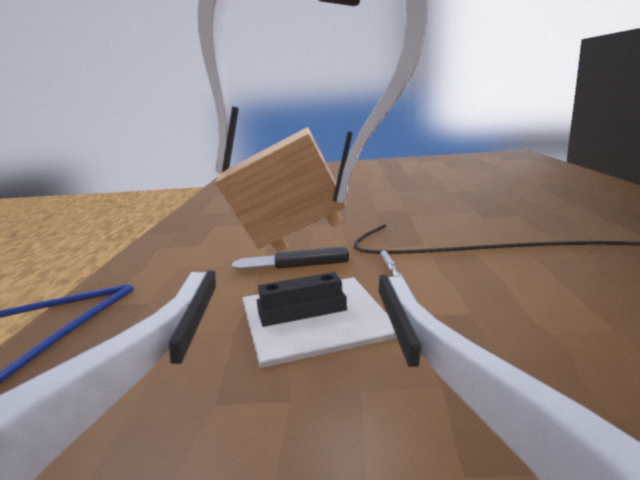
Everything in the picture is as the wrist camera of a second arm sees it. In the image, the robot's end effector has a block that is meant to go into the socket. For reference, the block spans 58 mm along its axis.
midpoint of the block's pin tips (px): (309, 236)
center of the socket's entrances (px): (299, 282)
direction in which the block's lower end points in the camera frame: [0.45, 0.79, 0.41]
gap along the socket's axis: 35 mm
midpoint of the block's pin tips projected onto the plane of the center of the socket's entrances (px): (313, 287)
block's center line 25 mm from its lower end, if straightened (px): (306, 196)

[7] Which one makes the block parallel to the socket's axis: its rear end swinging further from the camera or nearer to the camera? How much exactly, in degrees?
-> 7° further

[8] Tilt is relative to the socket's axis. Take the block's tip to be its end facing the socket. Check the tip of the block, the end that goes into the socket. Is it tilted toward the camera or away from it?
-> Away from it

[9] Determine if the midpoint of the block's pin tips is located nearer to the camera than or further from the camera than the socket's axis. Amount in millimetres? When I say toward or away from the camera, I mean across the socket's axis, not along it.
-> 10 mm nearer

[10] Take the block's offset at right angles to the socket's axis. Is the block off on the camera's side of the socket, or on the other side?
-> the camera's side

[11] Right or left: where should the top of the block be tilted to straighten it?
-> right

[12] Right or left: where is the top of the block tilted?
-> left

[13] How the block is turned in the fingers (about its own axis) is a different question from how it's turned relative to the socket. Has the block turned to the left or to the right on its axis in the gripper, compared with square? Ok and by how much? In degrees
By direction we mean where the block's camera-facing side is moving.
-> 19° right

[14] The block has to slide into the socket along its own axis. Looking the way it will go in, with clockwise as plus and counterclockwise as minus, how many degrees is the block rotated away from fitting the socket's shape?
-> +15°

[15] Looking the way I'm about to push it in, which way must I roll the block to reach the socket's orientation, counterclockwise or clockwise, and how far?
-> Counterclockwise, 15°.
